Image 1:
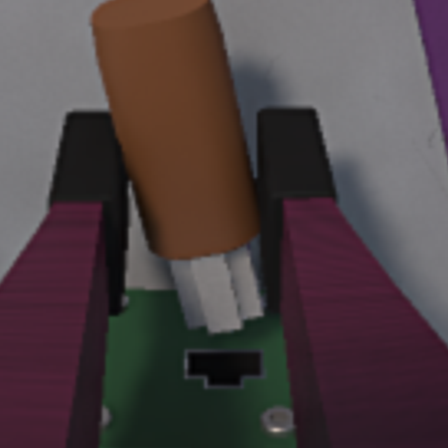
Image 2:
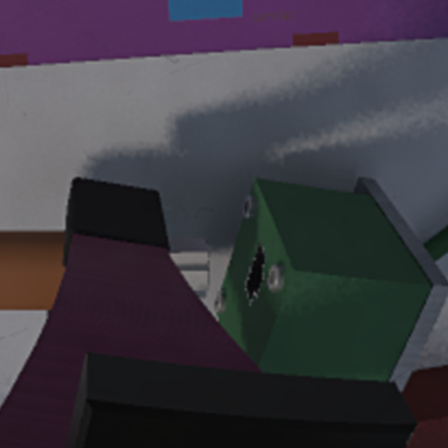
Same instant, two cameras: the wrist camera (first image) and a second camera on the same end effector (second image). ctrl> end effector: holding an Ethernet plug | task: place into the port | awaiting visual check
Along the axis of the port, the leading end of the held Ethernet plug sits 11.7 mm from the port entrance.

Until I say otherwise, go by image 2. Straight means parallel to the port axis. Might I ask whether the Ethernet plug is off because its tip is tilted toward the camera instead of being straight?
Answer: Yes
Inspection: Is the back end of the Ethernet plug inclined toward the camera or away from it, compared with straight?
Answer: The back end is inclined 5.0° away from the camera.
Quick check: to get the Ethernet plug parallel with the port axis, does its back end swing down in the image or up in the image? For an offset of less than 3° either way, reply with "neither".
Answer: Up
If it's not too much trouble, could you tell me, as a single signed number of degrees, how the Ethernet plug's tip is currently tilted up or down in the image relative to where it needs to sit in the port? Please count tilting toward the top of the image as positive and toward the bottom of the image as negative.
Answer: +9.8°
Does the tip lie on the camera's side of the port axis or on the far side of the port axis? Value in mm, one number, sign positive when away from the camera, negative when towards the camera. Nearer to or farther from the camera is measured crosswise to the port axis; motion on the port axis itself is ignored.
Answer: -0.9
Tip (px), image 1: (224, 310)
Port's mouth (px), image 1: (224, 364)
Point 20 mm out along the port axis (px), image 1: (224, 264)
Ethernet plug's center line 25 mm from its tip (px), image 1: (191, 176)
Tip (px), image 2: (206, 267)
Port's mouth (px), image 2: (255, 272)
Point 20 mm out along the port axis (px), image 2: (169, 260)
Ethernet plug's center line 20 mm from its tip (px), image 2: (115, 270)
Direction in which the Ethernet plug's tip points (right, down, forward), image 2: [1.00, -0.01, 0.02]
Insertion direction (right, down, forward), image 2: [0.98, 0.17, 0.07]
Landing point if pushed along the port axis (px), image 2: (256, 274)
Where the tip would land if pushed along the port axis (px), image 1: (225, 368)
